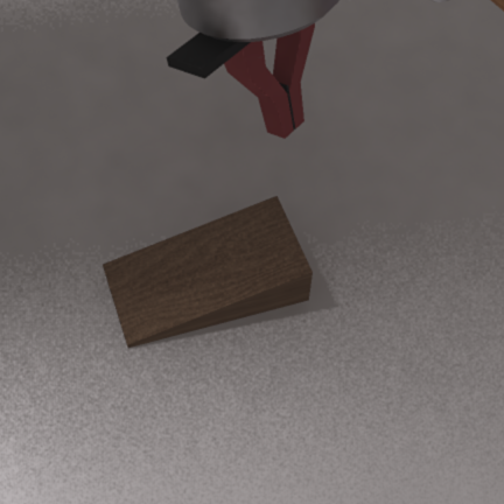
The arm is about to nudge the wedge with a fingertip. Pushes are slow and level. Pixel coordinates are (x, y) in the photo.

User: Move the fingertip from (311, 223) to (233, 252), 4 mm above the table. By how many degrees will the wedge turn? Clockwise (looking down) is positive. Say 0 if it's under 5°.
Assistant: -29
